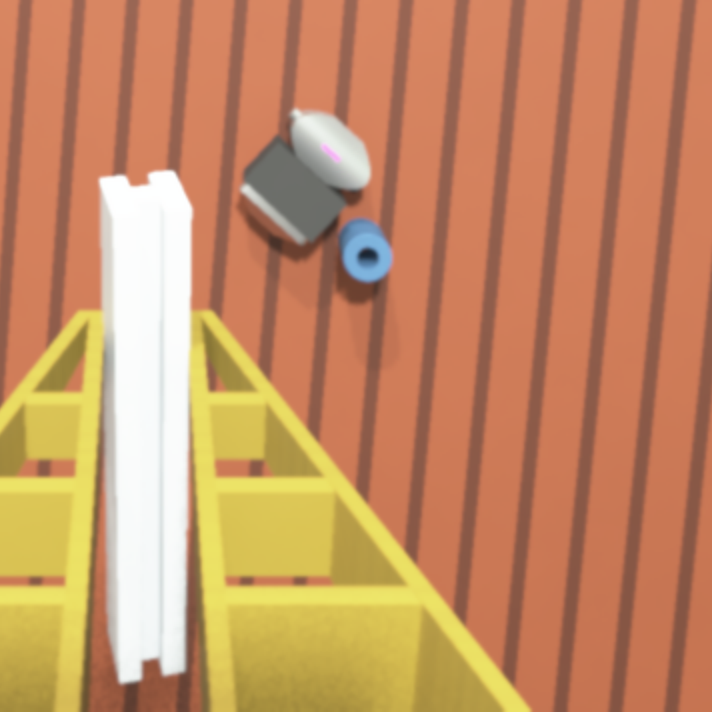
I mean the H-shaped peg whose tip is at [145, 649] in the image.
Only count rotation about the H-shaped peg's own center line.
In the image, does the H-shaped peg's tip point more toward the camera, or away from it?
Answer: Away
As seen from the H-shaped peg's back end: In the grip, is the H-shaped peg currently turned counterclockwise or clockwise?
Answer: Counterclockwise
